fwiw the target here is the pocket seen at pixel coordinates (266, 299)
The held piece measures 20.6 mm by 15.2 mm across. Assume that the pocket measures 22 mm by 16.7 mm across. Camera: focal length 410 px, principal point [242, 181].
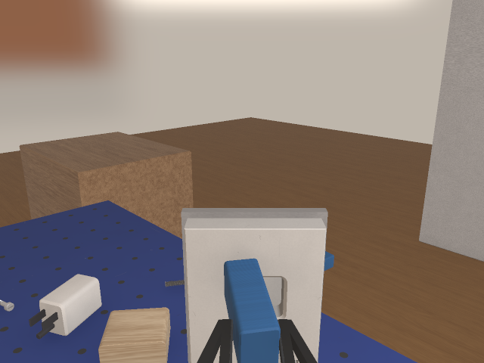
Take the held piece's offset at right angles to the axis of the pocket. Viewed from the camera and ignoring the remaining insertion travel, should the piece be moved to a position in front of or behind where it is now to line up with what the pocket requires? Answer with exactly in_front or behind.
behind
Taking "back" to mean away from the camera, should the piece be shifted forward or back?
back
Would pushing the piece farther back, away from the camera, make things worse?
No
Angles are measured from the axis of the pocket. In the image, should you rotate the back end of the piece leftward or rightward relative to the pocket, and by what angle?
Leftward, 9°
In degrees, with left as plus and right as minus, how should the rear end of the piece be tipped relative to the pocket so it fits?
+9°
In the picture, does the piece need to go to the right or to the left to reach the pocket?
It needs to go to the right.
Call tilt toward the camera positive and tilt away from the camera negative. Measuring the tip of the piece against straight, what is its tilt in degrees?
+9°
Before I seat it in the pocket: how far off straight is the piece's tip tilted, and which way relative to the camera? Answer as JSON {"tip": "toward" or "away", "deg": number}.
{"tip": "toward", "deg": 9}
